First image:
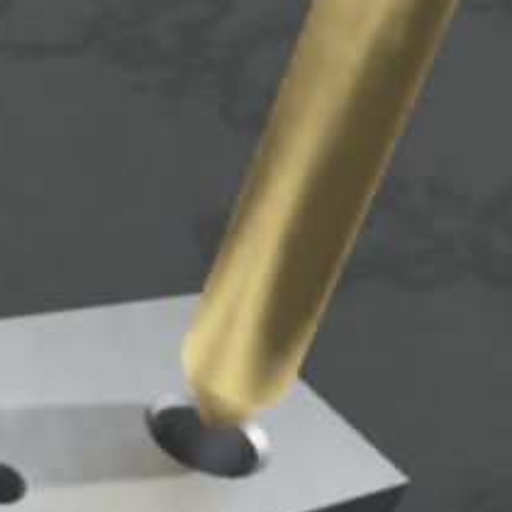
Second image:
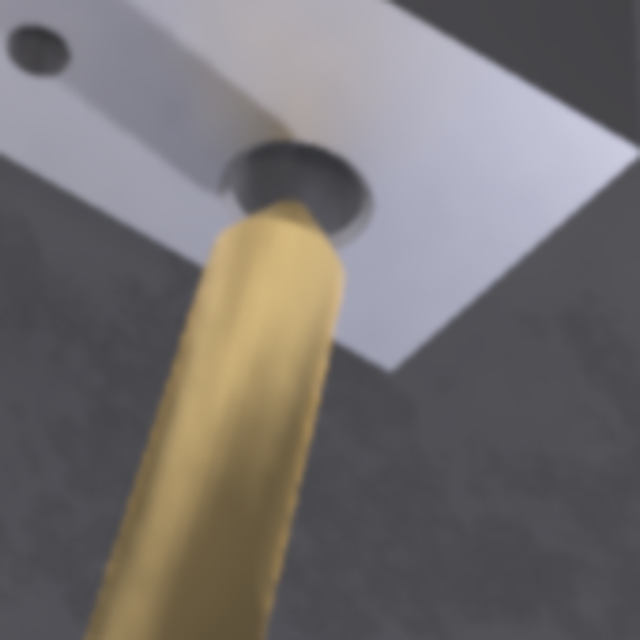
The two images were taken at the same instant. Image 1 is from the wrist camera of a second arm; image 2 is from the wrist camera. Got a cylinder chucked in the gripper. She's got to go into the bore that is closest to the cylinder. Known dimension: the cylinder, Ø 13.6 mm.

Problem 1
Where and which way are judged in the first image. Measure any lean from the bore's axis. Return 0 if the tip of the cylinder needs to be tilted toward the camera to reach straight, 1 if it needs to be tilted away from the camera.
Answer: 0

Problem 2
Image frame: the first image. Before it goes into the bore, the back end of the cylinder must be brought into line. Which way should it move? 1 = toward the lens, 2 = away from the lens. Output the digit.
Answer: 2

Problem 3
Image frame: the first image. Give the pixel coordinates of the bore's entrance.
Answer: (207, 434)

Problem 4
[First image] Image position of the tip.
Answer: (214, 420)

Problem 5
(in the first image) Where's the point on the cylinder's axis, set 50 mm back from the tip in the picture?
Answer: (363, 51)

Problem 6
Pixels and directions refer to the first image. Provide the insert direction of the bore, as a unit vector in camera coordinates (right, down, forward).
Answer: [-0.33, 0.84, 0.44]

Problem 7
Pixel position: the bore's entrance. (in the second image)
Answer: (295, 198)

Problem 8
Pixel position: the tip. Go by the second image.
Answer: (292, 214)

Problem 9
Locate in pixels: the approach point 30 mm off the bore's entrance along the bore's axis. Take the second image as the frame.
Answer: (250, 425)

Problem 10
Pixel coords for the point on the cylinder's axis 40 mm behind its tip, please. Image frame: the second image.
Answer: (203, 535)

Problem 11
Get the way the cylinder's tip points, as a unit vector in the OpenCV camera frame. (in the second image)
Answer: [0.29, -0.57, 0.77]

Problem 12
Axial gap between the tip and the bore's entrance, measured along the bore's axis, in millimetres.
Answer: 2.3 mm

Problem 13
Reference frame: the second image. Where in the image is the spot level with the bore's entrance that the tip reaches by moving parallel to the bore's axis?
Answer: (295, 199)

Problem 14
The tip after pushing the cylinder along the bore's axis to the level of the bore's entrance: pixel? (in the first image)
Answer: (208, 434)
